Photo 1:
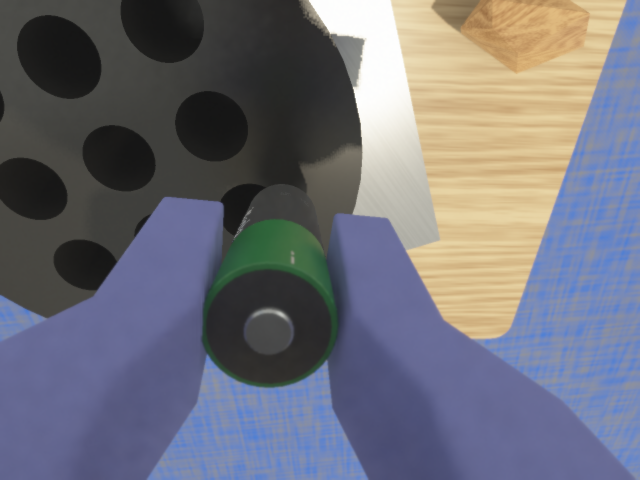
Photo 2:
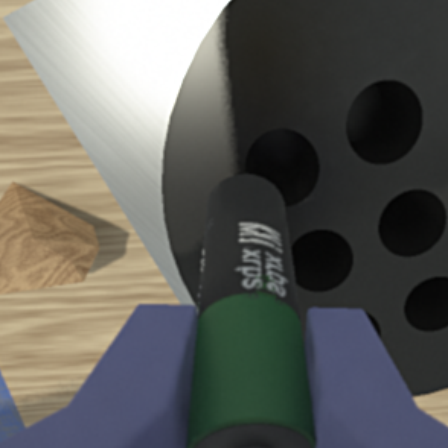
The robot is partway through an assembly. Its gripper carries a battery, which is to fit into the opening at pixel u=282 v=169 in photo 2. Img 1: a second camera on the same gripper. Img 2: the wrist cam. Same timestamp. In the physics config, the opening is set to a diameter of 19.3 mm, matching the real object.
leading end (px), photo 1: (282, 217)
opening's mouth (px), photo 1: (251, 213)
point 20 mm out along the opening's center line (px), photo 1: (246, 248)
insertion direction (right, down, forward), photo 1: [-0.06, -0.52, 0.85]
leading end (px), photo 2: (246, 210)
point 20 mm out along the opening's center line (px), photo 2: (285, 187)
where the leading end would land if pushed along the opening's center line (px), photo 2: (247, 195)
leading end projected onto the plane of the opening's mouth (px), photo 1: (282, 195)

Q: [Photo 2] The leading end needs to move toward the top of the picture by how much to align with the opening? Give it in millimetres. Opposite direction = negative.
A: 6.4

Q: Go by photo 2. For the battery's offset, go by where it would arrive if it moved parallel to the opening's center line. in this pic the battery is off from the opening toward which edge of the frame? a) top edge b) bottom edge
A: b

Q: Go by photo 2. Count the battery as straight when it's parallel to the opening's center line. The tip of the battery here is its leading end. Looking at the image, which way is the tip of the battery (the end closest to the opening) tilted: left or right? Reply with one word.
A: left

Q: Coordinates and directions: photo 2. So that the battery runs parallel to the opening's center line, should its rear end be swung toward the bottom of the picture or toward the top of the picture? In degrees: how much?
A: up, 15°

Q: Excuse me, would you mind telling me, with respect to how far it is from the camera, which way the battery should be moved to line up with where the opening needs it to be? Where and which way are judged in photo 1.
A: Farther from the camera

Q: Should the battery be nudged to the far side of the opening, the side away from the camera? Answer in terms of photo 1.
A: Yes

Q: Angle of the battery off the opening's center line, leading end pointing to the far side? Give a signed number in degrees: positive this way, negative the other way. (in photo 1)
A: 15

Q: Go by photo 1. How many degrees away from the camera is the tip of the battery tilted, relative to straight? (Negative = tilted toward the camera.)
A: 15°
